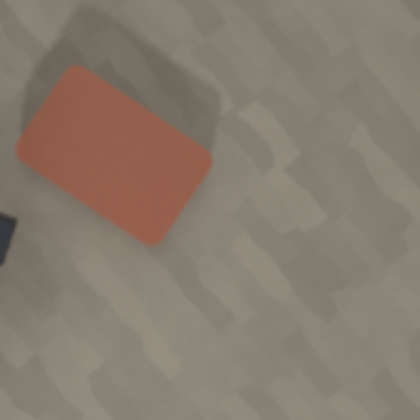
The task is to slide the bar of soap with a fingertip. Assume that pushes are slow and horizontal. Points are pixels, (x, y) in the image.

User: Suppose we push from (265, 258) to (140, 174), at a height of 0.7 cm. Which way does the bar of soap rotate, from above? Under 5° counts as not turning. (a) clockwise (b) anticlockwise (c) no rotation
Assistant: c
